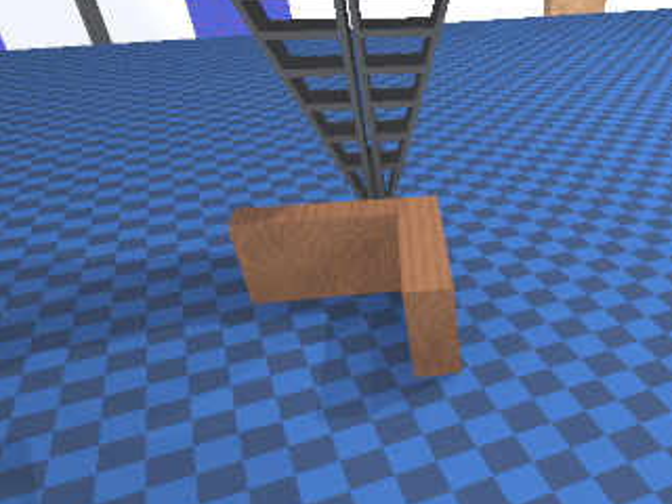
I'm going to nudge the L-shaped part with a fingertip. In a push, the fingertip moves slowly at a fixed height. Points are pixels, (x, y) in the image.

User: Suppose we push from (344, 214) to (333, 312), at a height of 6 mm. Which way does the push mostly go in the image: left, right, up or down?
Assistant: down

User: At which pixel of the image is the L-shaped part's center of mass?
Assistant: (379, 265)

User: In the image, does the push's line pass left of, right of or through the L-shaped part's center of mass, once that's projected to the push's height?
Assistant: Left of it

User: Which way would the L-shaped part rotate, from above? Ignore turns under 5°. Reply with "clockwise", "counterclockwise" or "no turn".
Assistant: counterclockwise
